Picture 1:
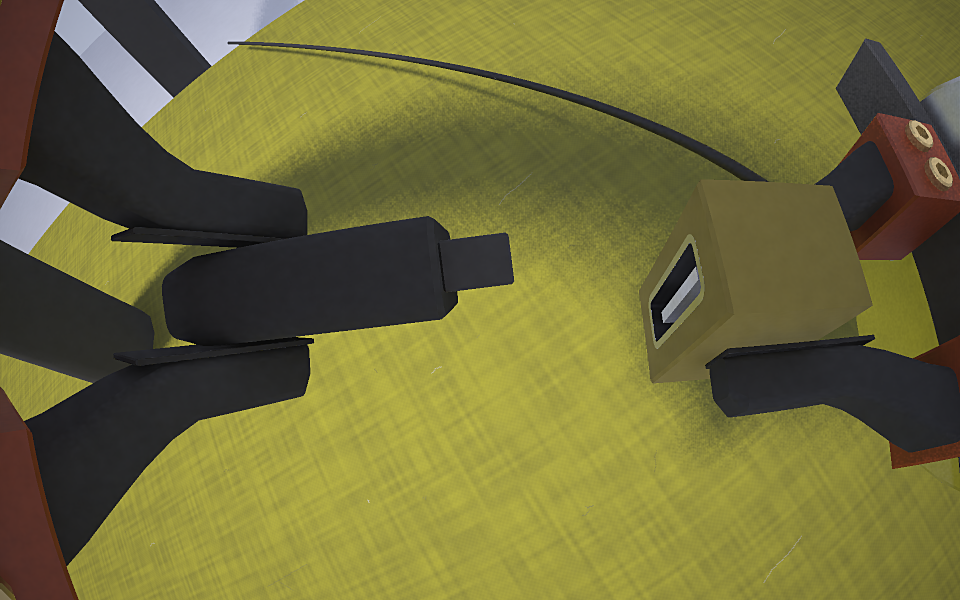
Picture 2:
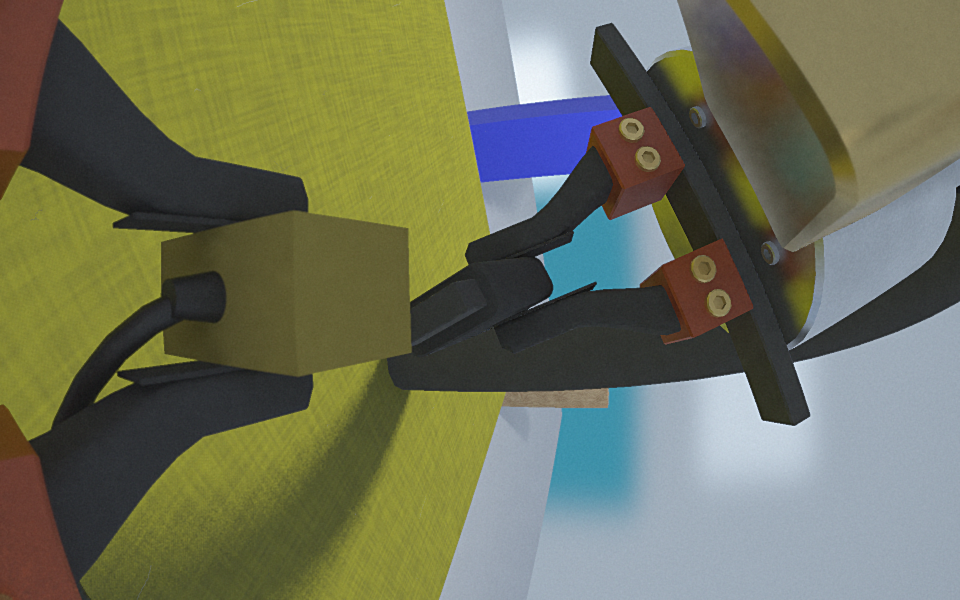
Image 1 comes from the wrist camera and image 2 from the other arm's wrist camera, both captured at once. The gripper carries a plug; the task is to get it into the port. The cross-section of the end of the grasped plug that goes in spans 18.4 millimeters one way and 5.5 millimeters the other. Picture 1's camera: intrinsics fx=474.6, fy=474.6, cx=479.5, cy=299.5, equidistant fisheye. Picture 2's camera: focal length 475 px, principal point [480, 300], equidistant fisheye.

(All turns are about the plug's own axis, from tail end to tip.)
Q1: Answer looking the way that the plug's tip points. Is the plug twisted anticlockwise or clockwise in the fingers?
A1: clockwise

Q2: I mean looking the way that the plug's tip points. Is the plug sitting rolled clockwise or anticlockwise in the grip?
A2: clockwise
